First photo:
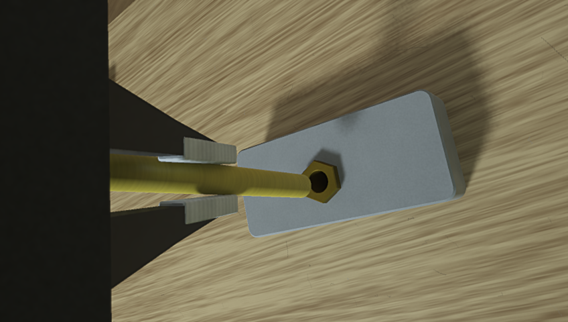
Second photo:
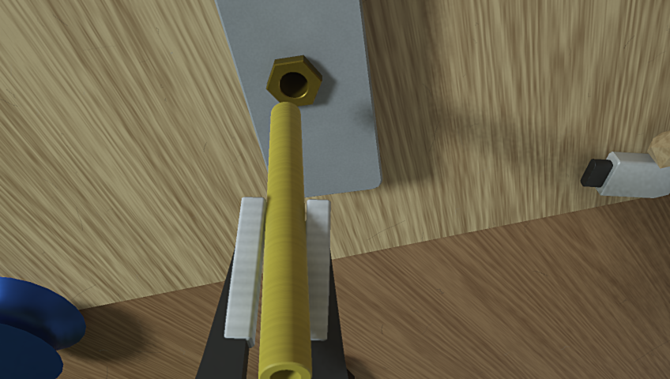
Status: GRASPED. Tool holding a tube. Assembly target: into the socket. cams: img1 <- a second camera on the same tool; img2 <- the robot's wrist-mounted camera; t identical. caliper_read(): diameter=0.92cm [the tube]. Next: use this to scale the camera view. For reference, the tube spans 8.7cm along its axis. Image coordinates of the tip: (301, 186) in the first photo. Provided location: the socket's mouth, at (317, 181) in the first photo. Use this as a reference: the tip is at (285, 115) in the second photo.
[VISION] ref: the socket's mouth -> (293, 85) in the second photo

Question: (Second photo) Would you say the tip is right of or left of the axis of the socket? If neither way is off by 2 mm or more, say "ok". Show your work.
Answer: Tip at (285, 115), socket at (293, 85)
Gap along the axis ≈ 16.1 mm
Pushed straight in, it lands at (288, 89)
Its miss has a component of 4.7 px left
Scale that way ≈ 3.05 px/mm
Offset = 4.7 / 3.05 = 1.5 mm
Answer: ok
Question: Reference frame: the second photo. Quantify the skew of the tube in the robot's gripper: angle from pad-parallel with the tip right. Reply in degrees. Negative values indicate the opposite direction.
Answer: -4
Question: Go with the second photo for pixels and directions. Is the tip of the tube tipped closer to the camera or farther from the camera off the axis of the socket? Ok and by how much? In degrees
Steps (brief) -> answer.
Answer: If it were straight, the tube would be seen about 32° from end-on
It's seen about 31° from end-on
Its back end leans 32 - 31 = 1° closer to the camera, so its tip points farther from the camera
Answer: farther, 1°
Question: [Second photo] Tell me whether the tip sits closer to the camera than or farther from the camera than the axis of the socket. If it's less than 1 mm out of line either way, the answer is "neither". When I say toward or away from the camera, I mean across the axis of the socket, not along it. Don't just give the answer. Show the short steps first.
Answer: The second photo: tip at (285, 115), socket at (293, 85)
The first photo: tip at (301, 186), socket at (317, 181)
Let g be the gap along the axis, d the offset away from the second photo's camera, and s the offset to the right in the second photo
s ≈ -1.5 mm
In the second photo it looks 9.1 mm out along the axis: 0.48 g + 0.88 d + 0.01 s = 9.1
In the first photo it looks 6.6 mm out along the axis: 0.48 g - 0.87 d - 0.08 s = 6.6
Solving: g = 16.2 mm, d = 1.5 mm
Answer: farther
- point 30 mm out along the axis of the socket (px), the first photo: (278, 182)
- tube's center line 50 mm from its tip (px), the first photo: (210, 179)
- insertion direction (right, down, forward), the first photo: [0.55, 0.03, 0.83]
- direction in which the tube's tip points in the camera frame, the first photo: [0.57, 0.09, 0.82]
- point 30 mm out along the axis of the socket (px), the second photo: (288, 137)
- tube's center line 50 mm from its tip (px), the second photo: (285, 228)
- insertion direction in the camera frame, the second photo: [-0.02, -0.65, 0.76]
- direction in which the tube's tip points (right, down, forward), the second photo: [-0.08, -0.63, 0.77]
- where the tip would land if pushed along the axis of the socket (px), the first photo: (320, 185)
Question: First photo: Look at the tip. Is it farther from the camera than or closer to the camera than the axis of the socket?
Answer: closer
